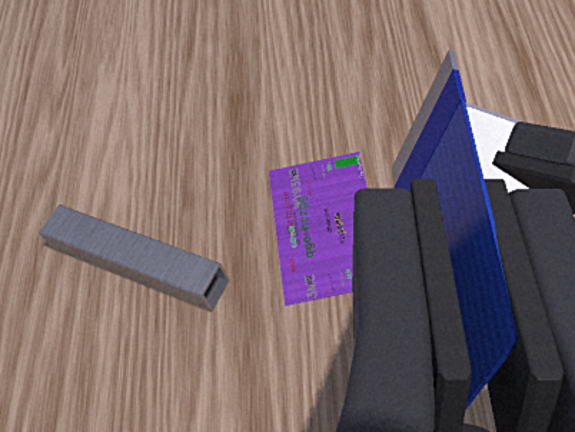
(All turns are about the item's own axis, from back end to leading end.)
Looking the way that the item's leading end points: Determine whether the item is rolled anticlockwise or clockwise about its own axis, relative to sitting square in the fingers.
Clockwise
